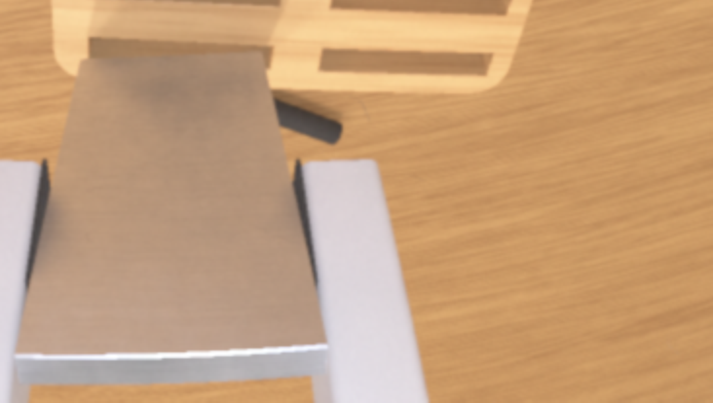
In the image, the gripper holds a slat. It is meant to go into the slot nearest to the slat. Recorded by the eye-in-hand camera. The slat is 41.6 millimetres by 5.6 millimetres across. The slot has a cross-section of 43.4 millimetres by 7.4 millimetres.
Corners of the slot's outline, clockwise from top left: (88, 37), (273, 46), (270, 70), (88, 61)
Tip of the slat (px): (171, 66)
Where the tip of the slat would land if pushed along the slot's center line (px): (172, 50)
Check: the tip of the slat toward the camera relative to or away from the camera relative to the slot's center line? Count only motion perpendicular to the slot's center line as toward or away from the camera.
Toward
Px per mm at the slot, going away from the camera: 3.2
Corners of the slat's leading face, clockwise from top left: (80, 58), (261, 50), (261, 73), (82, 80)
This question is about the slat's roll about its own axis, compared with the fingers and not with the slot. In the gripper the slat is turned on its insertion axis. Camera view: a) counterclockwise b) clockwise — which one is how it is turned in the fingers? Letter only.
a
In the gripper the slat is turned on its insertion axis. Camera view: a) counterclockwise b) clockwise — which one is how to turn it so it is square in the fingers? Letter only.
b
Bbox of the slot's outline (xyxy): [88, 37, 273, 70]
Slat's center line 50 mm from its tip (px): (171, 182)
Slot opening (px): (180, 54)
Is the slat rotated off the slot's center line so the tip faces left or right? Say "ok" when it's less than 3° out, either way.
ok
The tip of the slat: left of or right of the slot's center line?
Left
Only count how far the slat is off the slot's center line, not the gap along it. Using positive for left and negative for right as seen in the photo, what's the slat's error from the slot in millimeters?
+2 mm
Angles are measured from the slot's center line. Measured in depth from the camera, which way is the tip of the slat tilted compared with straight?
Away from the camera
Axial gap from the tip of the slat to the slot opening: 6 mm
